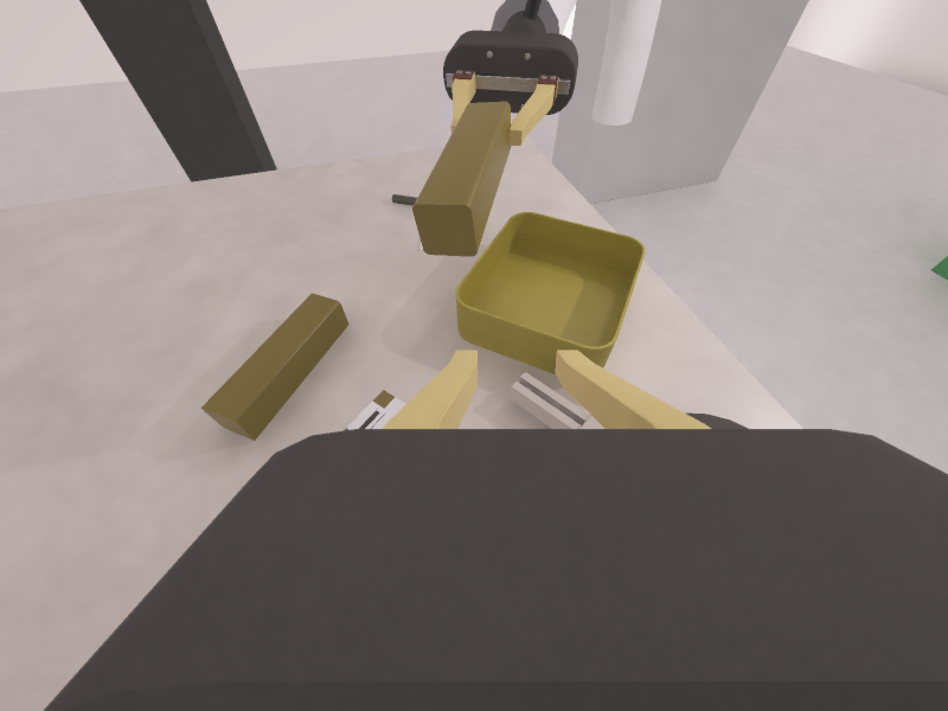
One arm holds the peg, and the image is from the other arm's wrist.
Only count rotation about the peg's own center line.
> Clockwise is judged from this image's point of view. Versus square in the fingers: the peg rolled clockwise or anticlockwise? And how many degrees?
5.9 deg anticlockwise

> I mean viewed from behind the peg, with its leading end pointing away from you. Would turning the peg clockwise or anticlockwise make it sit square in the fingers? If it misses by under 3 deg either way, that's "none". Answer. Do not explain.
anticlockwise

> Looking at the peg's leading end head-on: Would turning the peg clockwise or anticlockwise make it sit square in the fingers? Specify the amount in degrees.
5.9 deg clockwise
